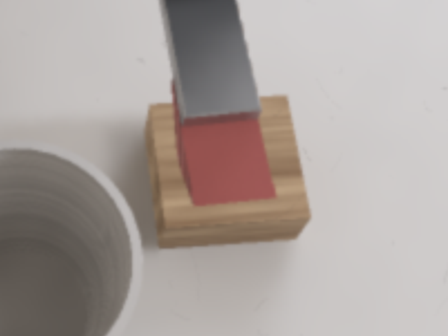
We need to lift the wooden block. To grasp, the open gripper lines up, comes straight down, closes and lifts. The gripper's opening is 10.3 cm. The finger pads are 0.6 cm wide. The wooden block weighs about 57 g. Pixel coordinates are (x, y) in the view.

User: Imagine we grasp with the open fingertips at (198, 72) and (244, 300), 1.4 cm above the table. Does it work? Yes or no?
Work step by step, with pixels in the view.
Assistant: Way in: clear.
The fingers overlap it by 1.6 cm from their tips.
Width at the pads: 5.4 cm
Once gripped, the pads press on it head-on.
Weight: about 57 g
Center of mass: (222, 172), 0.2 cm horizontally from the middle of where it's gripped
The pads can hold that.
Answer: Yes
